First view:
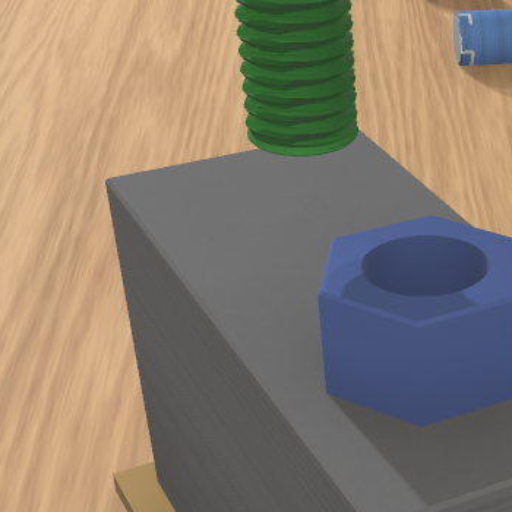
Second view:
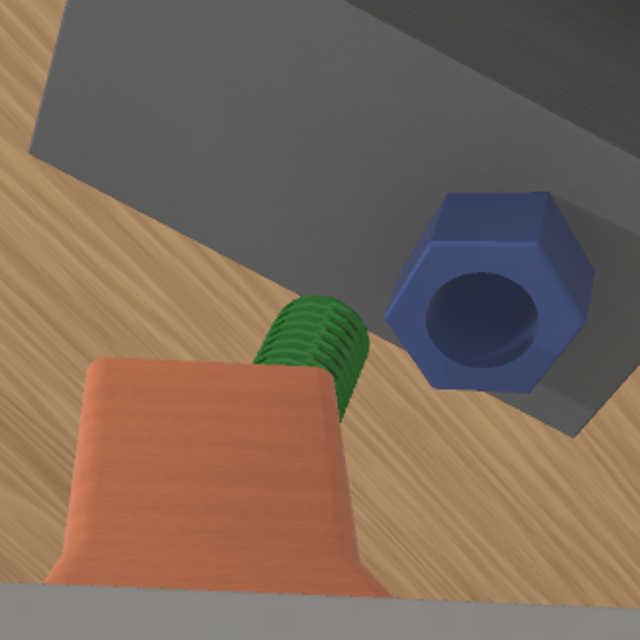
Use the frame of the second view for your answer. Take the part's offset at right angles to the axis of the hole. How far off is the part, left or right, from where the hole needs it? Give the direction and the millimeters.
17 mm left
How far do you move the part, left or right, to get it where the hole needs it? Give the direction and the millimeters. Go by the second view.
17 mm right
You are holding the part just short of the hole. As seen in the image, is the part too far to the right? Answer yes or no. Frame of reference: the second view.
No
